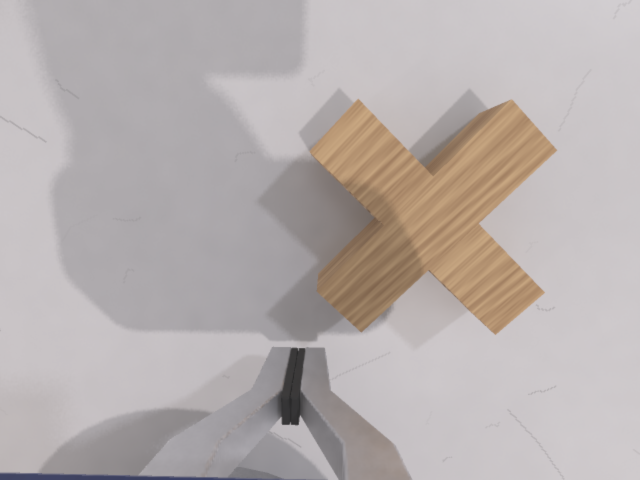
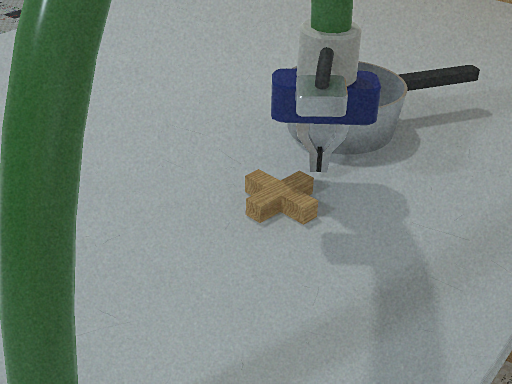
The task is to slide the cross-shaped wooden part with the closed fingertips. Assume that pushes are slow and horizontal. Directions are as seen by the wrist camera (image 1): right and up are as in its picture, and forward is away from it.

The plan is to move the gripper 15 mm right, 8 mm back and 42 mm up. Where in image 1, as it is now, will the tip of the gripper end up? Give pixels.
[339, 244]

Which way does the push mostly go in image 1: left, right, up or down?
up

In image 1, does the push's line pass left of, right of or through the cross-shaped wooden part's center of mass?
Left of it

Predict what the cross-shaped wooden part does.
It slides, and turns clockwise by about 15° (seen from above).
